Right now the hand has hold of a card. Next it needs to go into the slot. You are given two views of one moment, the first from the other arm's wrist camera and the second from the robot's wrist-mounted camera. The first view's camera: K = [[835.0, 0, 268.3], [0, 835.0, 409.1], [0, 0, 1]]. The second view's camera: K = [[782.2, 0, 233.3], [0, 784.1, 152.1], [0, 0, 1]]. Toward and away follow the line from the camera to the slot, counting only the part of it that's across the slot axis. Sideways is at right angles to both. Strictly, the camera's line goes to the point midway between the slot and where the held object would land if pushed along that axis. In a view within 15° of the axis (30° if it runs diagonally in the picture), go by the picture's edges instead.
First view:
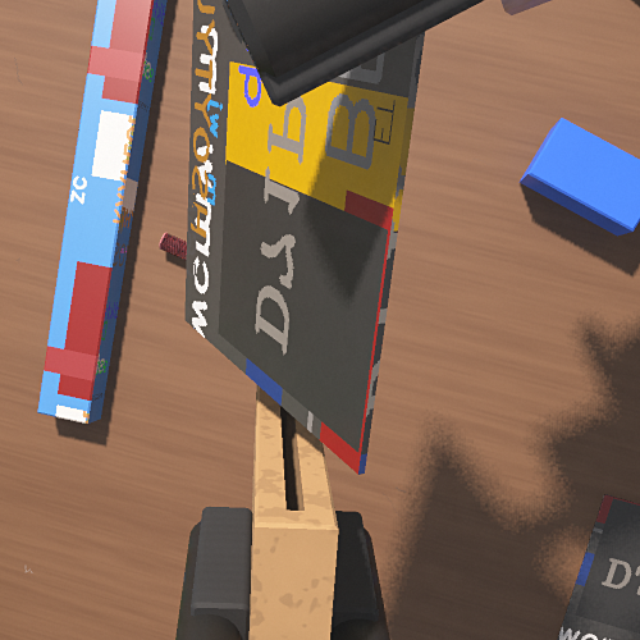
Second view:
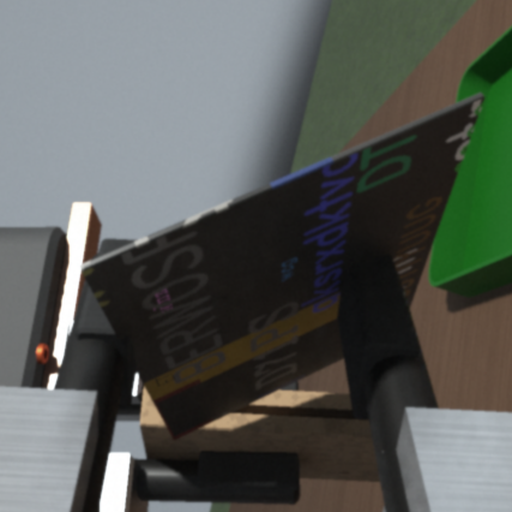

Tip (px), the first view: [258, 384]
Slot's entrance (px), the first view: [288, 423]
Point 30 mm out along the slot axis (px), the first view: [299, 209]
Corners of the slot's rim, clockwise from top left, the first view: [277, 368], [289, 368], [304, 509], [286, 509]
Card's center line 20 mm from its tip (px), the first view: [268, 244]
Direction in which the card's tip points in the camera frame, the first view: [-0.07, 0.90, 0.43]
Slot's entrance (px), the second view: [286, 411]
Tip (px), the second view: [290, 382]
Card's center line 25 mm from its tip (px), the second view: [290, 343]
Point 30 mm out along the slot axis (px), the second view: [302, 365]
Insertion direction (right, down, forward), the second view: [-0.05, 0.55, 0.83]
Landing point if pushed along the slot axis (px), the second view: [287, 390]
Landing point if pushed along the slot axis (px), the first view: [257, 421]
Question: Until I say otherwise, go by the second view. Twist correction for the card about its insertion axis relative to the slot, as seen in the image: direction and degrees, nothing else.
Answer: clockwise 27°
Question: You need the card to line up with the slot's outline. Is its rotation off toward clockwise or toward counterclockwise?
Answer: It's off toward counterclockwise.
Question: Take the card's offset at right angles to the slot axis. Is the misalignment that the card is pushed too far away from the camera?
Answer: Yes
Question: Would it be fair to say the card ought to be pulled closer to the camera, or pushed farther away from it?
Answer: pulled
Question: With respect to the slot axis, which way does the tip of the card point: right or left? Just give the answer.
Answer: Right
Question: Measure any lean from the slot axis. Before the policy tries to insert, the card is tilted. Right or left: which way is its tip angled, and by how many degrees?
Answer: Right, 5 degrees
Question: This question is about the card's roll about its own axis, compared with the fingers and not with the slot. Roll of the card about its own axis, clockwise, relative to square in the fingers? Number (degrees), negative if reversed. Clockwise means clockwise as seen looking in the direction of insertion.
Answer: -27
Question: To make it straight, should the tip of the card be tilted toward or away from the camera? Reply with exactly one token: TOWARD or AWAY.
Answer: TOWARD
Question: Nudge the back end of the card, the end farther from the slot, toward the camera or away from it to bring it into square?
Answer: Away from it
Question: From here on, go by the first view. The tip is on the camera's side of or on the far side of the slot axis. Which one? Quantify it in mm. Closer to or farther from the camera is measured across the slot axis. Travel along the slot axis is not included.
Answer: 0.1 mm to the far side
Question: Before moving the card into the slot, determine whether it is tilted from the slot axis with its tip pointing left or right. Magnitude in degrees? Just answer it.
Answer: 2 degrees left
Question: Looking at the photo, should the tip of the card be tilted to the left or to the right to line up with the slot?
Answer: To the right.
